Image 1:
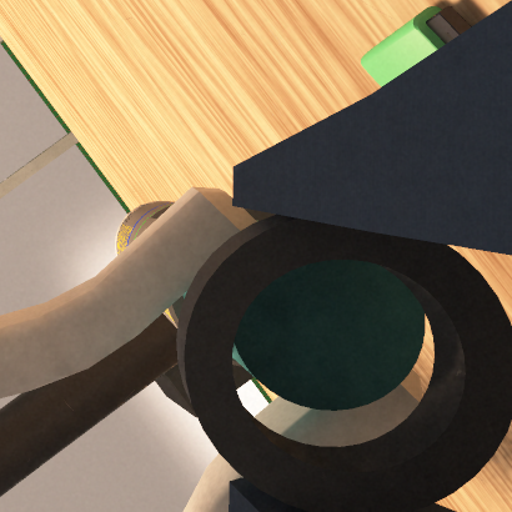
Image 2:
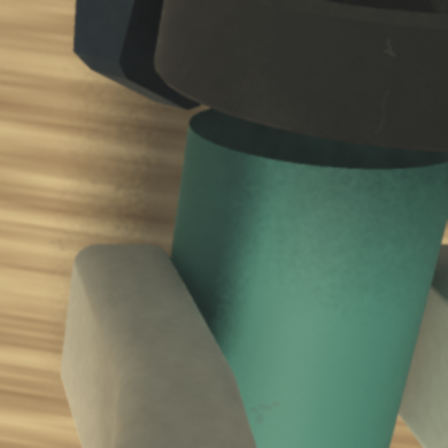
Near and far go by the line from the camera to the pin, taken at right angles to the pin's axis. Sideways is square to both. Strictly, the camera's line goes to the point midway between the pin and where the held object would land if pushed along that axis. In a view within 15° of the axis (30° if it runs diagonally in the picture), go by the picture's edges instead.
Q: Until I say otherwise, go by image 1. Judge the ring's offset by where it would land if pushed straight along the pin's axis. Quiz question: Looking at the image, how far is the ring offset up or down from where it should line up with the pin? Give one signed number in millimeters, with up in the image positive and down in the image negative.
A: -3 mm
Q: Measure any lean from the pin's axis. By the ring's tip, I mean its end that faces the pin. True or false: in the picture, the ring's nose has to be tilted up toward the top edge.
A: False
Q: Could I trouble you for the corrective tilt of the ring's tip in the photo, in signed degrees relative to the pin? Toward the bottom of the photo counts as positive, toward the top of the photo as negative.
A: +4°
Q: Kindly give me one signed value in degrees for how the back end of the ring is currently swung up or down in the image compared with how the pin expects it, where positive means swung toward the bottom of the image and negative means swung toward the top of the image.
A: +4°
